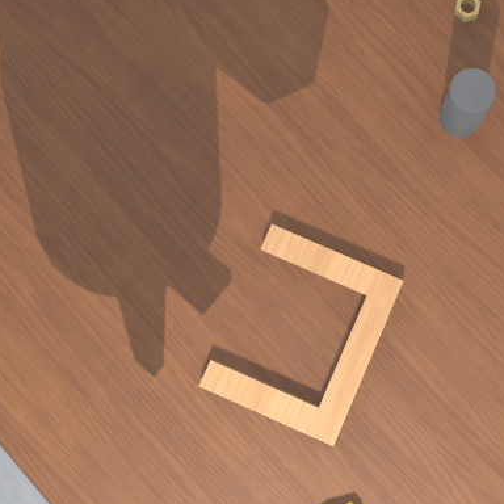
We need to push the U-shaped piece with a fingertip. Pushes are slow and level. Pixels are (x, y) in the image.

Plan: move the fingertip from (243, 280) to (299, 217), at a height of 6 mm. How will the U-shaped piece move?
It slides, and turns clockwise by about 20° (seen from above).
